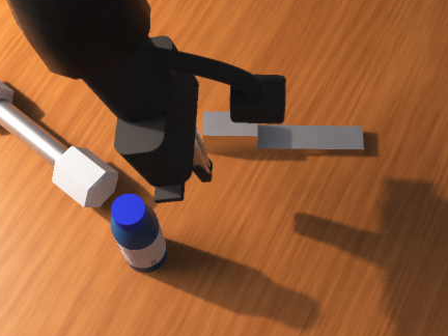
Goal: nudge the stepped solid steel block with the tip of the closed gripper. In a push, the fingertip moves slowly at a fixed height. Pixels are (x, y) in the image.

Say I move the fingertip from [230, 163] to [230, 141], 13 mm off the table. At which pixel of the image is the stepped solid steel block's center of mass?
[261, 135]

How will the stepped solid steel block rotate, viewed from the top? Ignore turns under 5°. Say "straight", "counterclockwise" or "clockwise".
clockwise
